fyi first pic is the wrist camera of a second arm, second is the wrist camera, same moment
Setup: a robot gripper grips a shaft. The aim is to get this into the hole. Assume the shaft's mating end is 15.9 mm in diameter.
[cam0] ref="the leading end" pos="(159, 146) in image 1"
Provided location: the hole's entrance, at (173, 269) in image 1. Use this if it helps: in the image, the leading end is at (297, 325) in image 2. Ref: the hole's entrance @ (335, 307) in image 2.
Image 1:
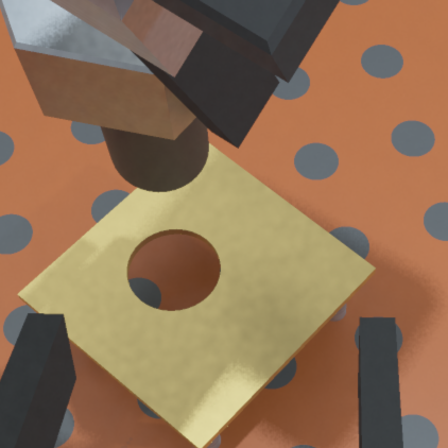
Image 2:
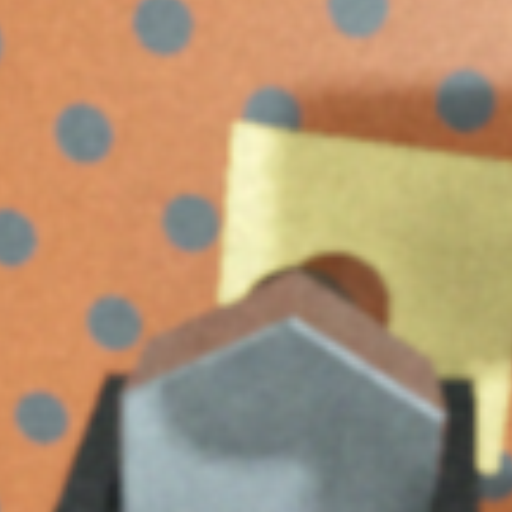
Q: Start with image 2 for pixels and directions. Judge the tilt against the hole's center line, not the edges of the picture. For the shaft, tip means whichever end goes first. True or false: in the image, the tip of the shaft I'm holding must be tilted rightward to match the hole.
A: True
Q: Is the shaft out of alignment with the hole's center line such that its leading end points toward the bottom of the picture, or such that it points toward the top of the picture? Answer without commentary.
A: Up
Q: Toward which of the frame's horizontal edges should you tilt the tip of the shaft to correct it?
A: Toward the bottom edge
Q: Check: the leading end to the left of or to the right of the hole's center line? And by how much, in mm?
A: 0.3 mm right
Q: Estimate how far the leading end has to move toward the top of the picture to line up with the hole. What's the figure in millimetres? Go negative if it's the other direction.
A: -3.3
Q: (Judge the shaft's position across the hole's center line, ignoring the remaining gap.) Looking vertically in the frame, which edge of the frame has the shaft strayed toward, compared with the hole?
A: The top edge
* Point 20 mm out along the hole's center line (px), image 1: (159, 212)
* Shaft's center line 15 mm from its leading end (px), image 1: (149, 100)
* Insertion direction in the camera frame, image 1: [-0.03, 0.39, 0.92]
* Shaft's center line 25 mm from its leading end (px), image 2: (290, 393)
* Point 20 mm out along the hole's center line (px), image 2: (315, 329)
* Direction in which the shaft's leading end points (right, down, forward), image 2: [-0.09, -0.40, 0.91]
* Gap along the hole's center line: 35.4 mm
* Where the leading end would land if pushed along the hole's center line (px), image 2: (336, 286)
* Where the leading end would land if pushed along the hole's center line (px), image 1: (185, 257)
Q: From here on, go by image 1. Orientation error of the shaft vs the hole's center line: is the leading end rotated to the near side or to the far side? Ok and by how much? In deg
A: 10.9° to the far side
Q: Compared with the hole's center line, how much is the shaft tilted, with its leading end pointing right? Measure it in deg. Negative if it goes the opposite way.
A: 0.0
